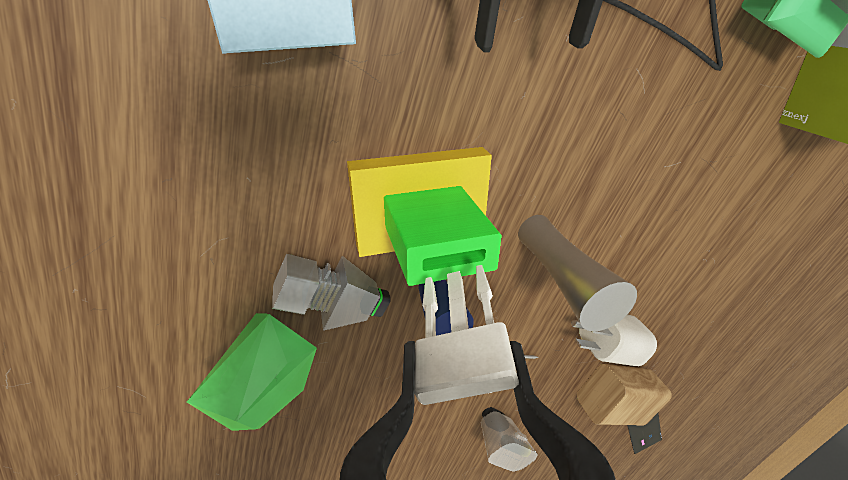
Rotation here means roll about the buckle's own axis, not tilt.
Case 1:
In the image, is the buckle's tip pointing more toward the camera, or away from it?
away
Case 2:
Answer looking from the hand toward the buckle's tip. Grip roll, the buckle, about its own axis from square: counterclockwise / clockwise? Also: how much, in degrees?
counterclockwise, 17°
